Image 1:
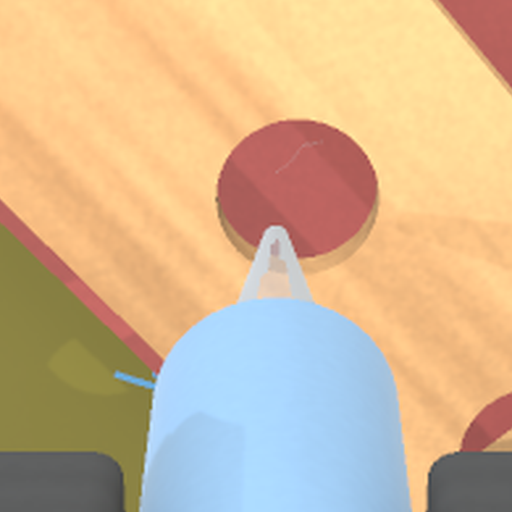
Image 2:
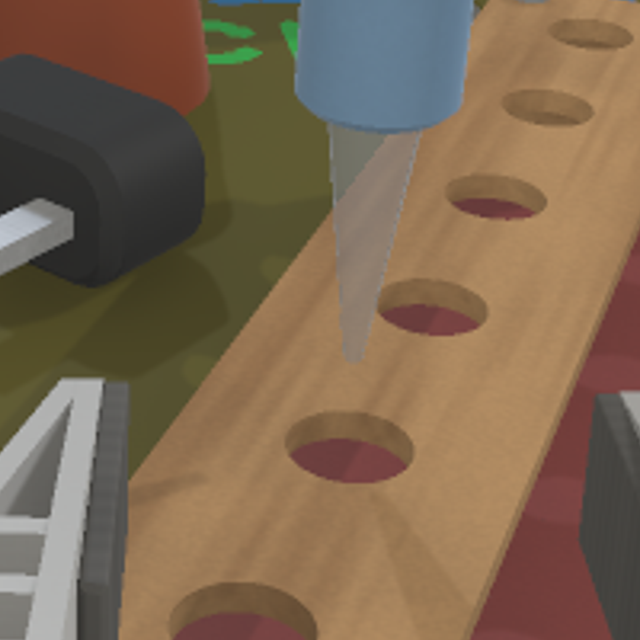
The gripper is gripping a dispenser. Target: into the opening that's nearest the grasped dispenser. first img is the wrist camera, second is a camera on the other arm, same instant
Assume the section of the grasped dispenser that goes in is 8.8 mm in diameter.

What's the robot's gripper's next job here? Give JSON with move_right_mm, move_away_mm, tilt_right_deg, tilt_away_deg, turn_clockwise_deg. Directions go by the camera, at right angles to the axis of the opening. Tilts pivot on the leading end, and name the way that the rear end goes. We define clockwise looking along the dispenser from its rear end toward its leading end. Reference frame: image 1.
{"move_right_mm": 1.7, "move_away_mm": 0.5, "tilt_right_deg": 0, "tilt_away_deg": 0, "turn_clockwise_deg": 0}
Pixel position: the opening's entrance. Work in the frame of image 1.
(297, 199)
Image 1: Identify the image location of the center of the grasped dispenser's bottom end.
(275, 237)
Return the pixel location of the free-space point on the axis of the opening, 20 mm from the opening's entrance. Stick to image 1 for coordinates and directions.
(300, 308)
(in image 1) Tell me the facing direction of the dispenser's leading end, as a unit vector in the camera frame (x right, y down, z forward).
[0.00, -0.54, 0.84]
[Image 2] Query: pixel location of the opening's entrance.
(349, 446)
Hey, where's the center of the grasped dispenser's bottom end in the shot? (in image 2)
(352, 358)
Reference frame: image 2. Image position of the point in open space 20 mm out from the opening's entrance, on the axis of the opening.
(367, 262)
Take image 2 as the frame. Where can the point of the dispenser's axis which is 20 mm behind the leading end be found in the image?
(370, 167)
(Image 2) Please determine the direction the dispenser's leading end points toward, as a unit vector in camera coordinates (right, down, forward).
[-0.04, 0.87, 0.49]
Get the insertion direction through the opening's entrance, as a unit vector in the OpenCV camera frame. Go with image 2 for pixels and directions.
[-0.04, 0.87, 0.49]
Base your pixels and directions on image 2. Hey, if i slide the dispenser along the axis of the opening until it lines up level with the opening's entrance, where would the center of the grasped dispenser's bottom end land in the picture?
(345, 435)
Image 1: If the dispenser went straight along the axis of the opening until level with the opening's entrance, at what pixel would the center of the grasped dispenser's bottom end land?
(275, 192)
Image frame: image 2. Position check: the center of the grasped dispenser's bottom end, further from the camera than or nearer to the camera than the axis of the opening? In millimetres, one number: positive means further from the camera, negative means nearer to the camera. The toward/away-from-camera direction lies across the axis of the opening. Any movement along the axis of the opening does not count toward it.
+1.7
